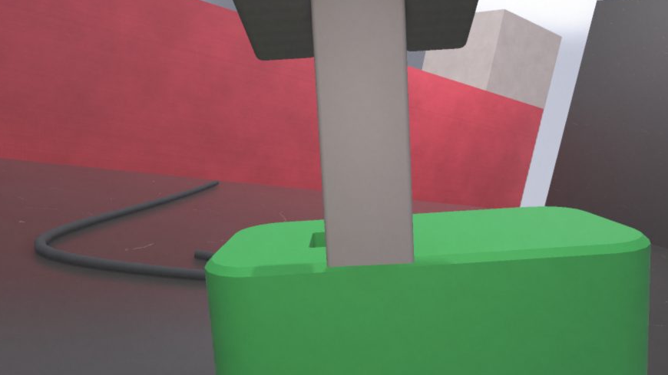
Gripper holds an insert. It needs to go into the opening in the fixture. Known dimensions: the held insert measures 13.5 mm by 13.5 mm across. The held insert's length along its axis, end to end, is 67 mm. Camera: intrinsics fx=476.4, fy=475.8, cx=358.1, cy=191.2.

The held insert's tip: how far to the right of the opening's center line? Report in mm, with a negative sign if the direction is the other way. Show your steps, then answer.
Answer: Tip at (370, 253), opening at (342, 237)
Gap along the axis ≈ 2.7 mm
Pushed straight in, it lands at (370, 268)
Its miss has a component of 25.7 px right
Scale that way ≈ 5.18 px/mm
Offset = 25.7 / 5.18 = 5.0 mm
Answer: +5.0
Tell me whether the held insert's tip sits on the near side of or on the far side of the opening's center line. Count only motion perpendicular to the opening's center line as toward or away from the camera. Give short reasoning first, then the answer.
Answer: Tip at (370, 253), opening at (342, 237)
Gap along the axis ≈ 2.7 mm
Pushed straight in, it lands at (370, 268)
Its miss has a component of 32.3 px to the near side
Scale that way ≈ 1.35 px/mm
Offset = 32.3 / 1.35 = 23.9 mm
Answer: Near side
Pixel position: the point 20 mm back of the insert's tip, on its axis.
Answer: (364, 133)
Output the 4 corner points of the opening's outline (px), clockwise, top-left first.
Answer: (312, 232), (373, 228), (377, 243), (308, 247)
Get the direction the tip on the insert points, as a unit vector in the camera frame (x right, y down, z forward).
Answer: [0.05, 0.99, 0.14]
